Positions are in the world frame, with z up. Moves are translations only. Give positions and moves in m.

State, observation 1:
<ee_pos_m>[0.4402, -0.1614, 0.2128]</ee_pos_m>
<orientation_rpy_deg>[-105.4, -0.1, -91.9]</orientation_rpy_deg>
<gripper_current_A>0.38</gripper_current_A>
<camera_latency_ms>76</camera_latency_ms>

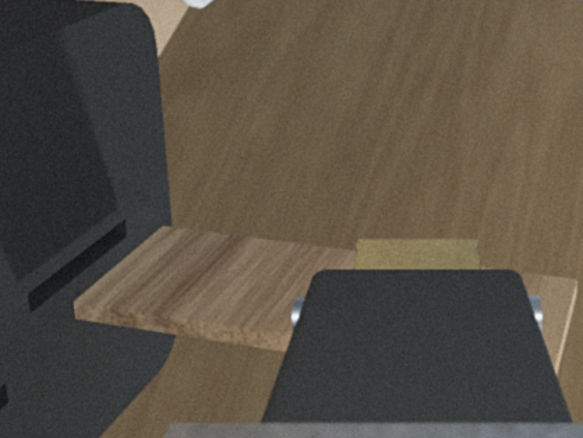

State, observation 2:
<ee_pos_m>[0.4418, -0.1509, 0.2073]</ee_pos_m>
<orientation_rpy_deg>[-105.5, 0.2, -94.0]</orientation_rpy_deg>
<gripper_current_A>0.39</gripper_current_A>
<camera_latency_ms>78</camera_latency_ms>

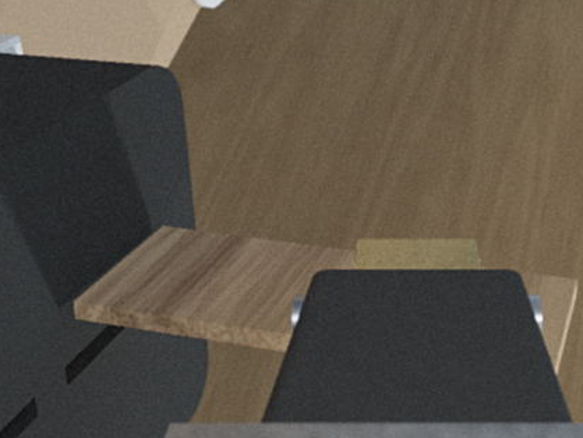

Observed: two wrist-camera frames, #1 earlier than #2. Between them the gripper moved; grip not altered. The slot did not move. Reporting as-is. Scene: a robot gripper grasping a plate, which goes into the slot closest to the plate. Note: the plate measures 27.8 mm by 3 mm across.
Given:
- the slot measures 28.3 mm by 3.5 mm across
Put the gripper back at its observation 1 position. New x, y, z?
[0.4402, -0.1614, 0.2128]
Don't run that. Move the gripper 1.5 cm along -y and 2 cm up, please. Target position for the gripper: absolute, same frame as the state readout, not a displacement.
[0.4418, -0.1659, 0.2273]
